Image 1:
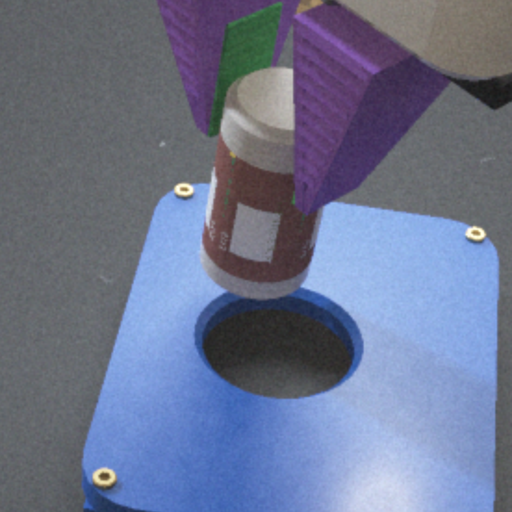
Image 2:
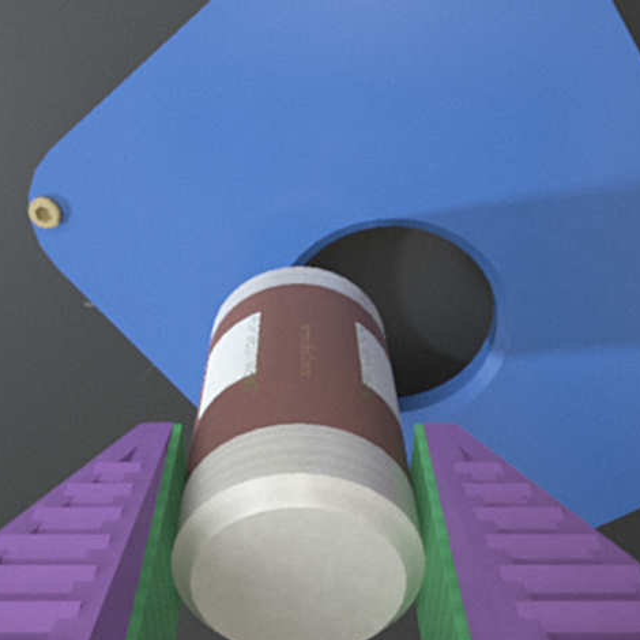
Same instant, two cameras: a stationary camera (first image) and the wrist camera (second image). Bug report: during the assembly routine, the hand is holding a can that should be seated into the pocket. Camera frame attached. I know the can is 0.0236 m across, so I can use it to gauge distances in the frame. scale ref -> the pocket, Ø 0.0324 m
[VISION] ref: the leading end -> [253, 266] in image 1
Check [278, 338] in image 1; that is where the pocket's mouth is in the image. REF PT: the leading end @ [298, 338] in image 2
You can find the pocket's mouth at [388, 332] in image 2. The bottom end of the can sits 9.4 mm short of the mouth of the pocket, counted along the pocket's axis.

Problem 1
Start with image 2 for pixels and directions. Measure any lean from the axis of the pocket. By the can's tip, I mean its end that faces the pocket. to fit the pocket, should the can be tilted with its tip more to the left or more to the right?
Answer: right
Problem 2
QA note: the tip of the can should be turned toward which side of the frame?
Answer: Right
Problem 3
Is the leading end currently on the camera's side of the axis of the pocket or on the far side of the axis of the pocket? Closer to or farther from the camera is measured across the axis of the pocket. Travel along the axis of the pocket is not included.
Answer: camera's side
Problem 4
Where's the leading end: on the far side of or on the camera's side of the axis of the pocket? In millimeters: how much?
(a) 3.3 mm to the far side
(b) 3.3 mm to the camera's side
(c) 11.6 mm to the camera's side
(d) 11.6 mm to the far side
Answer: b
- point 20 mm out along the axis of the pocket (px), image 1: [288, 266]
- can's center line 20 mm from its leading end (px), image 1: [267, 196]
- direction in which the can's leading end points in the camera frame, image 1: [-0.14, 0.72, 0.68]
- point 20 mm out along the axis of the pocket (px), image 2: [390, 408]
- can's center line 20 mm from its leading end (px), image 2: [298, 423]
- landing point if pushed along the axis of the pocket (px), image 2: [303, 307]
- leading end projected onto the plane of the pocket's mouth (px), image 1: [249, 299]
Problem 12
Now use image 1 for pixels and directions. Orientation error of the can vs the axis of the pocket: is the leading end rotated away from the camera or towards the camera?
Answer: away
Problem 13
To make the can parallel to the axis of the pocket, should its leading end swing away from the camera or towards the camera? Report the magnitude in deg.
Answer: 3.0° towards
